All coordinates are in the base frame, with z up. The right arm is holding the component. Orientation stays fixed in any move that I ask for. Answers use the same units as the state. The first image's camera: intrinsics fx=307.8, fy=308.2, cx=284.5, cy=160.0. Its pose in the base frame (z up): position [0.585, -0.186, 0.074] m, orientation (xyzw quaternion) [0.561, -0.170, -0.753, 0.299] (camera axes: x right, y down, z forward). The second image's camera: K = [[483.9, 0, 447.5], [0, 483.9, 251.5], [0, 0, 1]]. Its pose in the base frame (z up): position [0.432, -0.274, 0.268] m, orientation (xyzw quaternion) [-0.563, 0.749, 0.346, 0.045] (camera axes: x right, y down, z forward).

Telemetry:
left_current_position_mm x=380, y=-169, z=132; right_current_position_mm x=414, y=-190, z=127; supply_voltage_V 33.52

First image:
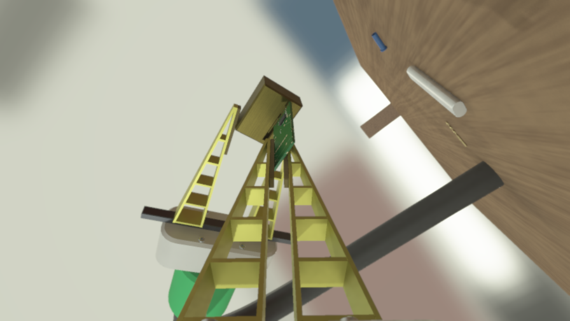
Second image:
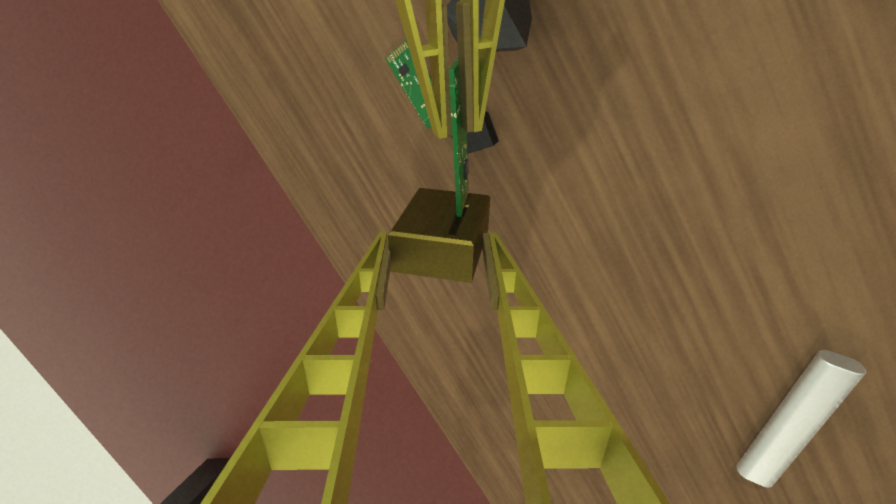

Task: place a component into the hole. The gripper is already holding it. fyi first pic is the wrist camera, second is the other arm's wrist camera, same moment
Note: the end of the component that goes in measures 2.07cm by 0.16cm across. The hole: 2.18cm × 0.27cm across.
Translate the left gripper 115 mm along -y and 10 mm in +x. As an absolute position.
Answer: x=390, y=-284, z=132
